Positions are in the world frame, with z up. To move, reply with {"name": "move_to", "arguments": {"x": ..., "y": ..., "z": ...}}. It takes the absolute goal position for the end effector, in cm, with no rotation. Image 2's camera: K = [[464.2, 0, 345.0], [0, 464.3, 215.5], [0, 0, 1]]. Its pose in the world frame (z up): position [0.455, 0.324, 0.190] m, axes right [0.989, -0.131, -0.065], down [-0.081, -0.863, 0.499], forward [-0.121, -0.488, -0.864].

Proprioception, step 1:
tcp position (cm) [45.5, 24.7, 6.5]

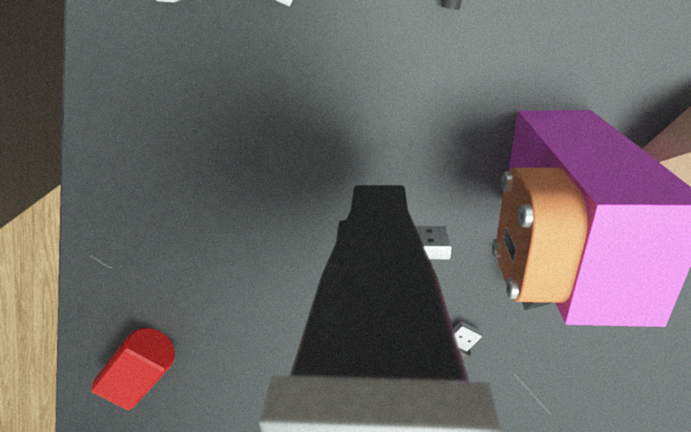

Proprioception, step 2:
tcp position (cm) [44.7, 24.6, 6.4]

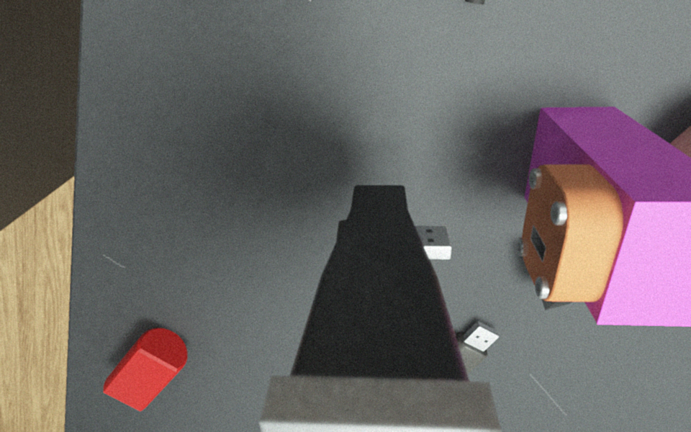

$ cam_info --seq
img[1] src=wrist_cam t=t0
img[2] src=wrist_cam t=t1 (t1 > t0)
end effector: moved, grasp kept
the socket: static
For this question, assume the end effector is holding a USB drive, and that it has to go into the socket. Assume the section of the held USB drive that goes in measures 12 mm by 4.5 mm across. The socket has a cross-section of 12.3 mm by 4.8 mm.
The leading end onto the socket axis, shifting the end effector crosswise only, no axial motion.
{"name": "move_to", "arguments": {"x": 44.7, "y": 24.6, "z": 6.4}}
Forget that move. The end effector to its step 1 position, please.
{"name": "move_to", "arguments": {"x": 45.5, "y": 24.7, "z": 6.5}}
